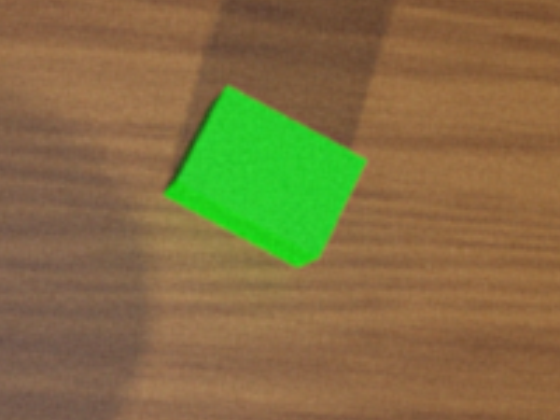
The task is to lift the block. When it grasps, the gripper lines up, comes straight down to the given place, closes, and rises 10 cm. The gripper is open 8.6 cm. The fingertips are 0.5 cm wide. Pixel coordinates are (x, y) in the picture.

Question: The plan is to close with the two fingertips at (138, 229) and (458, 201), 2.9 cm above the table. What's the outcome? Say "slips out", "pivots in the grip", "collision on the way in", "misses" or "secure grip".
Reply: misses
